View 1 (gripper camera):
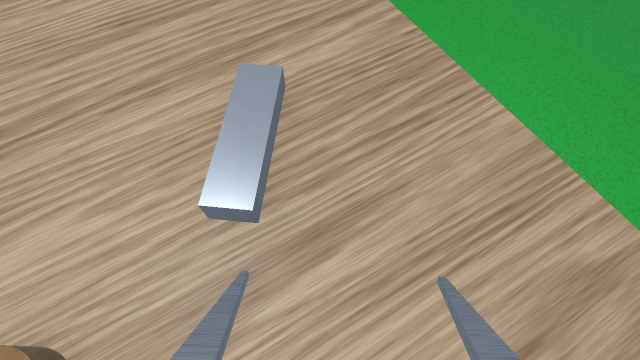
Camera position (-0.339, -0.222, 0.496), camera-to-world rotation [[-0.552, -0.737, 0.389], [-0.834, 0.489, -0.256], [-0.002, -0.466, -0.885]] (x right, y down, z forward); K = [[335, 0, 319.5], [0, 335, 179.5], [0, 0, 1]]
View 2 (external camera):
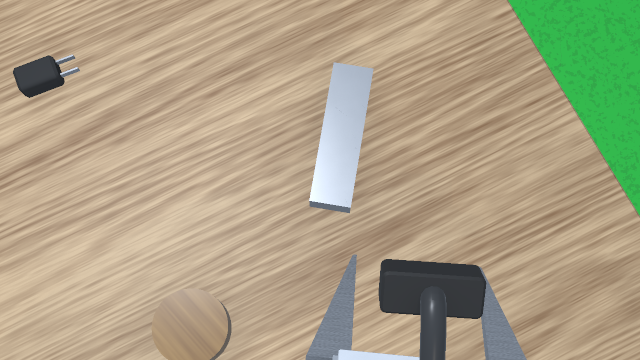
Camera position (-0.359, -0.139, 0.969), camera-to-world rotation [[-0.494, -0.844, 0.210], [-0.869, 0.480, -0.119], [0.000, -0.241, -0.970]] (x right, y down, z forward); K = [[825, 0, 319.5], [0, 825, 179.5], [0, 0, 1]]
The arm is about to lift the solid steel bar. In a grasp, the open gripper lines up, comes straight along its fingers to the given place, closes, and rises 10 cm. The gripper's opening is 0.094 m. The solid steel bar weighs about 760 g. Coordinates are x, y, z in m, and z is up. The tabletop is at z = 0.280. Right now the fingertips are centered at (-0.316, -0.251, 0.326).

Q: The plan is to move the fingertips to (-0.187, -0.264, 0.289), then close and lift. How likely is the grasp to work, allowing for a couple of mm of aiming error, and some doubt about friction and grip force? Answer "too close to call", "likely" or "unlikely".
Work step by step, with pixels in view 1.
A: Open fingertips: (193, 131) and (317, 134)
Their height above the table: 0.009 m
Way in: clear.
The fingers overlap it by 0.025 m from their tips.
Width at the pads: 0.034 m
Once gripped, the pads press on it head-on.
Weight: about 760 g
Center of mass: (248, 136)
The pads can hold that.
Answer: likely

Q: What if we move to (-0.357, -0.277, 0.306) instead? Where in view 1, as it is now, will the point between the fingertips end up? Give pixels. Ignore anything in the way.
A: (427, 323)

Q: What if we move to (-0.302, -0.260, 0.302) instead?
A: (339, 256)

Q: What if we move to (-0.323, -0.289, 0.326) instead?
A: (410, 246)

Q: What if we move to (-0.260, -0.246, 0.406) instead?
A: (250, 99)

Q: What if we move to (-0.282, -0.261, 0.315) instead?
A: (322, 221)

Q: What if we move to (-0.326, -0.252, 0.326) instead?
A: (355, 293)
